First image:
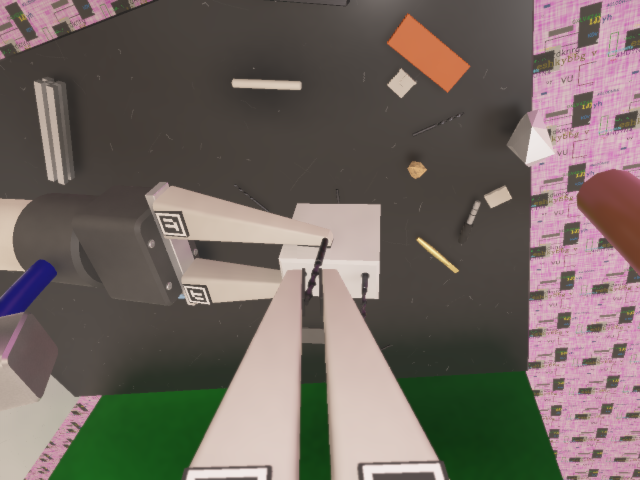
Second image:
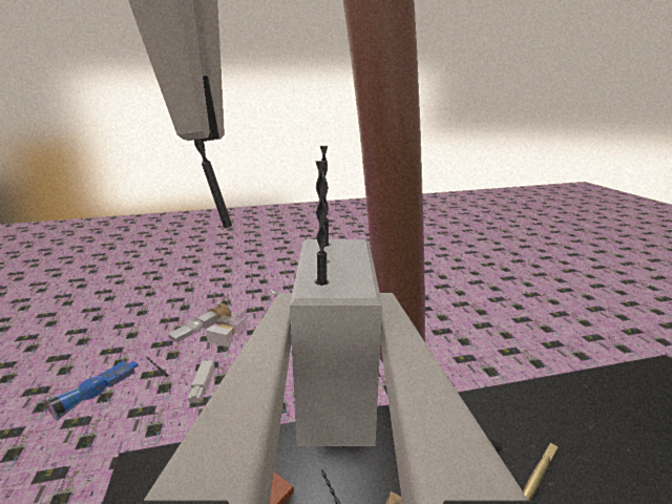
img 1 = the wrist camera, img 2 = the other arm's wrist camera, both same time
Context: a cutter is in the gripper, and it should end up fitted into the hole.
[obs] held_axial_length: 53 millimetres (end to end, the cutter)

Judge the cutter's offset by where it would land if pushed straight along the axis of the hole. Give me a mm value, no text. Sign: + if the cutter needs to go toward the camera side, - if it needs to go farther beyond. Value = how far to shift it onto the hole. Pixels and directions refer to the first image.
-33.1
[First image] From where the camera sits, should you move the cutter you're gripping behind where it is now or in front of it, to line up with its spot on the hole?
Behind
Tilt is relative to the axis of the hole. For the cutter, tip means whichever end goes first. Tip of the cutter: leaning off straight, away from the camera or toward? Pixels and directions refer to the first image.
Away
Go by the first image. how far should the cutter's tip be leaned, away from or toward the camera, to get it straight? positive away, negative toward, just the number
-13°
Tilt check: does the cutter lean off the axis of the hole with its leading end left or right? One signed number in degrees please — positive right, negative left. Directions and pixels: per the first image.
2
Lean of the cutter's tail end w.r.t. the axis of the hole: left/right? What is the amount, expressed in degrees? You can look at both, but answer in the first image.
2 degrees left
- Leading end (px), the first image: [325, 240]
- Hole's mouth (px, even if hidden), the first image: [333, 274]
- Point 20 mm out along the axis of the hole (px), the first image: [329, 301]
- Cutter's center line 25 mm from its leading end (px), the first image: [317, 265]
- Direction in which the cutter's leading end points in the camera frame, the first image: [0.13, -0.40, 0.91]
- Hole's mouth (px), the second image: [323, 260]
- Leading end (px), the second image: [228, 227]
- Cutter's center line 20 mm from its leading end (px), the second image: [209, 172]
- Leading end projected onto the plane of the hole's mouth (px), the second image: [231, 261]
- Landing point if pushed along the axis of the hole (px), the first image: [328, 224]
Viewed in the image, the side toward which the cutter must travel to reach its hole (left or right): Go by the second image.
Right
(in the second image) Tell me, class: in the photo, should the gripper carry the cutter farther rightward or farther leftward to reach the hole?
It should carry it farther rightward.
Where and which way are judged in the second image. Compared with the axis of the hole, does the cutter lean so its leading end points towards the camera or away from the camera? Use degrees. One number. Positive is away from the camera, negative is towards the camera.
-3
